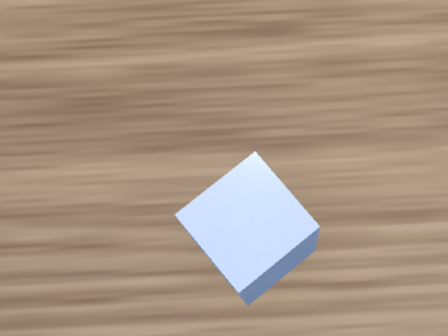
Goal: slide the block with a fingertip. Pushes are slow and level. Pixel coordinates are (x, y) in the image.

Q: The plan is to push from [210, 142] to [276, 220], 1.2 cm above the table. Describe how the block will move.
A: It slides, and turns clockwise by about 35° (seen from above).
